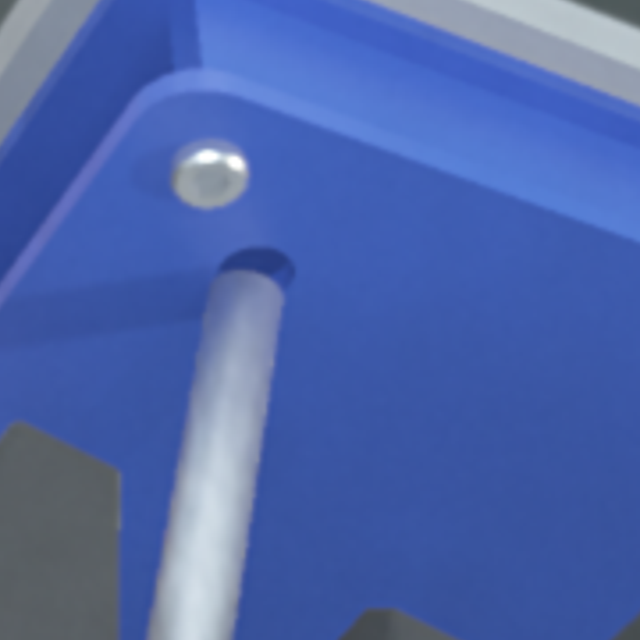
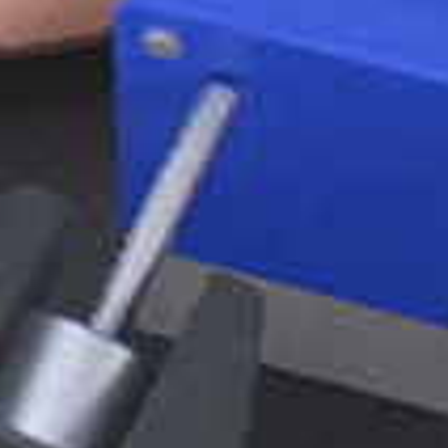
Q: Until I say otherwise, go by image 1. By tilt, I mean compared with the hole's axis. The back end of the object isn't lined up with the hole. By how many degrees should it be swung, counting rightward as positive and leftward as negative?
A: +12.7°
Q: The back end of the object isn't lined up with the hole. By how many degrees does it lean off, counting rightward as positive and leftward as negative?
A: -12.7°
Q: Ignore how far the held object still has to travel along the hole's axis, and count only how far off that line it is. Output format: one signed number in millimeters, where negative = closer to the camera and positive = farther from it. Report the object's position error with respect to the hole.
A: 1.0
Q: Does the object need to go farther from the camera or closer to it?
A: Closer to the camera, by 1.0 mm.
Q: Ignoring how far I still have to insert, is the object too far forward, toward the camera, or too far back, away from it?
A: It's too far back.
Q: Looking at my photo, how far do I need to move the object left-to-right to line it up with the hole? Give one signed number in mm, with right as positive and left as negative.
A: +0.7 mm
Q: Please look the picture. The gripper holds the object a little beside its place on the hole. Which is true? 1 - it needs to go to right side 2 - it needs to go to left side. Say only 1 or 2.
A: 1
